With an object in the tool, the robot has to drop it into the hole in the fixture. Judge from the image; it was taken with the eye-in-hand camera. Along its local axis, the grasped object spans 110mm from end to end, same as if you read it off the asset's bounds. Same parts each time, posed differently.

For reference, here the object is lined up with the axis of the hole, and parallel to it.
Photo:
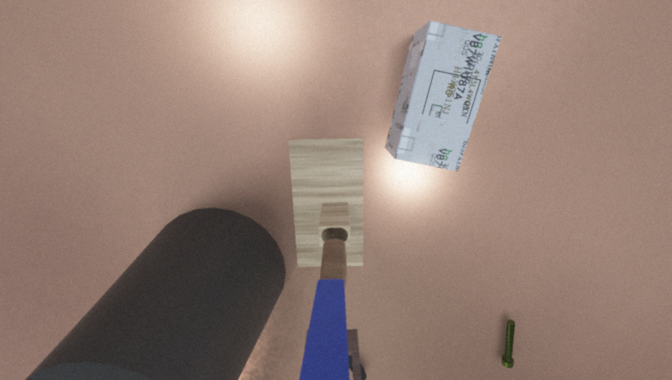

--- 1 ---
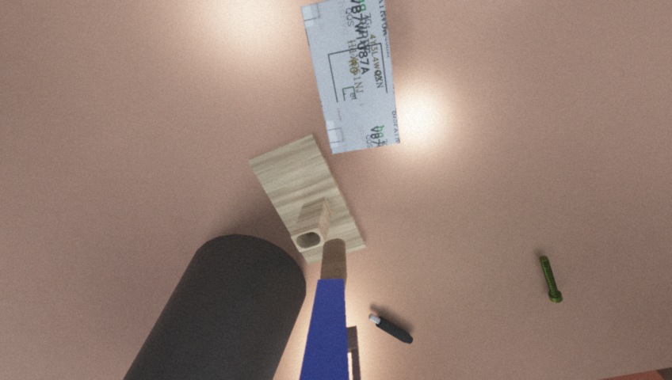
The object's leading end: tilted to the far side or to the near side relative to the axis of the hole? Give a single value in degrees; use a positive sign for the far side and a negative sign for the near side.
10

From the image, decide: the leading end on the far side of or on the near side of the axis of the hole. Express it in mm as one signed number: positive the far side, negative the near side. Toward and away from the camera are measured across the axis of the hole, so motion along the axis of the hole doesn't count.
-11.7

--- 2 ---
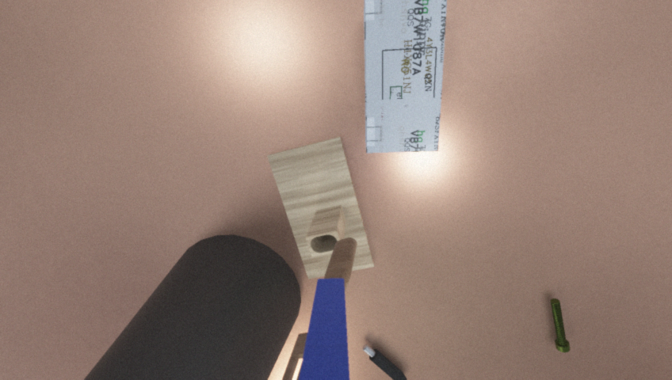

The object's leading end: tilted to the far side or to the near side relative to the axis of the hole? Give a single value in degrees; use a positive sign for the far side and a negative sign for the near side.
-1

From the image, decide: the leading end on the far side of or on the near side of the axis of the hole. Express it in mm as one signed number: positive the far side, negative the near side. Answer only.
-4.5

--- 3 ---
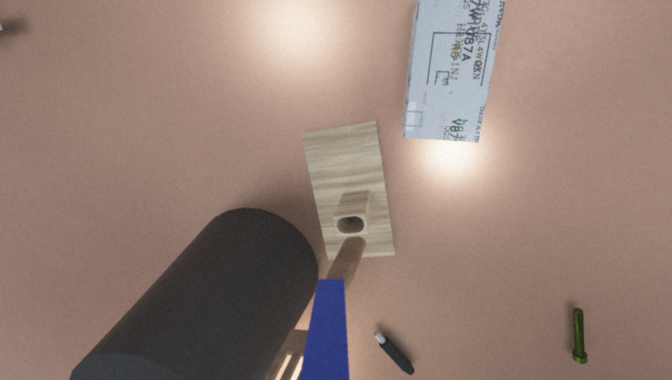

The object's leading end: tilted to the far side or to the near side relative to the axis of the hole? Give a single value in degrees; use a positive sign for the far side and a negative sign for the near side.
-3

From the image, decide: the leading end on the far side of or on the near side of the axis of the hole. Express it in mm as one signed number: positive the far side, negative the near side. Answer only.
5.1

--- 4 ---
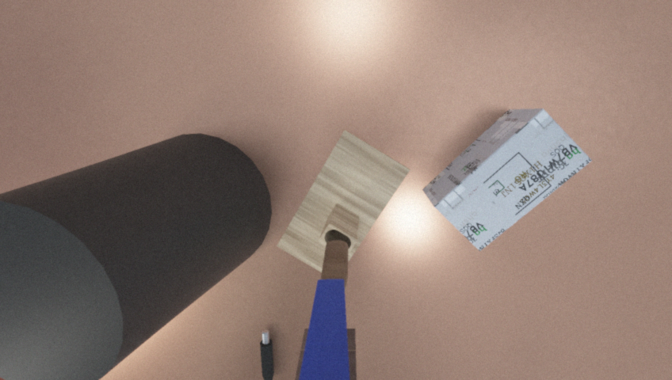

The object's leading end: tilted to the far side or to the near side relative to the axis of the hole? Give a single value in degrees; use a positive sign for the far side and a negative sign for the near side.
-1

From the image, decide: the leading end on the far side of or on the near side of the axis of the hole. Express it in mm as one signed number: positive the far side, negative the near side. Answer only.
1.8

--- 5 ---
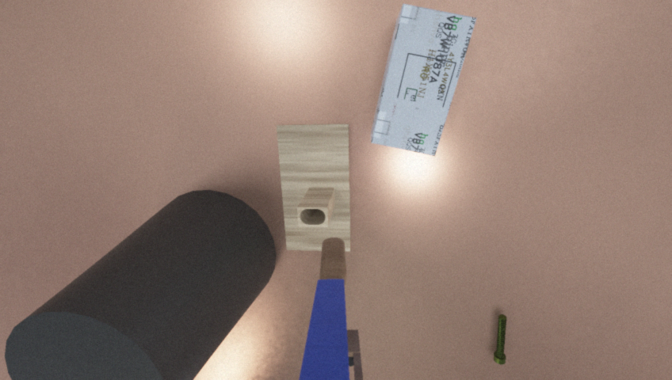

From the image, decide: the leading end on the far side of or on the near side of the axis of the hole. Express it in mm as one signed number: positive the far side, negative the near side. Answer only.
3.0

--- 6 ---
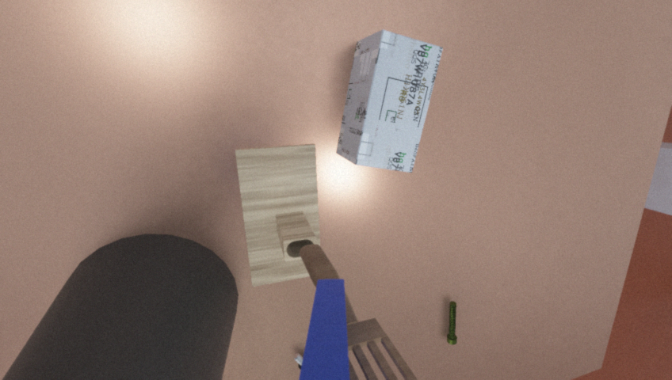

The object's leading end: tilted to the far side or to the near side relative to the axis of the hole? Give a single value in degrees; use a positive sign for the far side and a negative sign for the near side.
2
